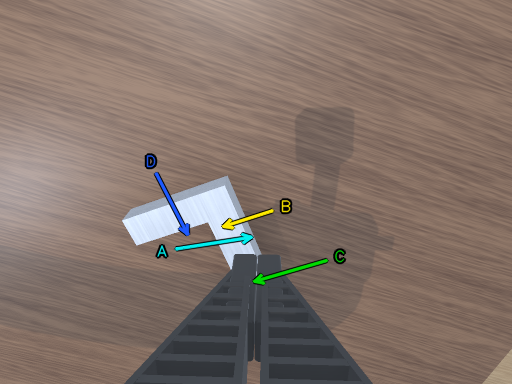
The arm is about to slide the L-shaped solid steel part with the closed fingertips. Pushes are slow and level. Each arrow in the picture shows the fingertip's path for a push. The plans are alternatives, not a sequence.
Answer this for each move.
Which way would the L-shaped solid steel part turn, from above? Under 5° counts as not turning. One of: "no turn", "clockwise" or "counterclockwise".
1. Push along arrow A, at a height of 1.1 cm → counterclockwise
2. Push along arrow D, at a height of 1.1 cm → counterclockwise
